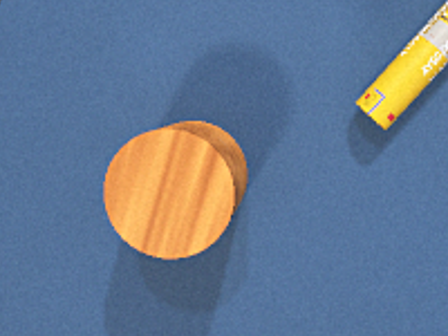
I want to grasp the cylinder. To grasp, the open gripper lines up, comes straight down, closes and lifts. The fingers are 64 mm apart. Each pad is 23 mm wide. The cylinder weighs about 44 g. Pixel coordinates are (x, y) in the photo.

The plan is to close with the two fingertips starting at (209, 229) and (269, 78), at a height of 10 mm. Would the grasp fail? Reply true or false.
true
